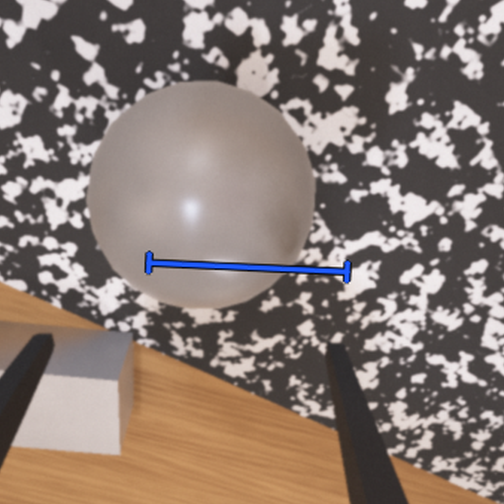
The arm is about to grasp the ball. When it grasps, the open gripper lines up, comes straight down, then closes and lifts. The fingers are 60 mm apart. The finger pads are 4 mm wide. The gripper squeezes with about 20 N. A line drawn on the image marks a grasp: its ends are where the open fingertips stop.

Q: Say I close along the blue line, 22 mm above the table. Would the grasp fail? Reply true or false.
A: true
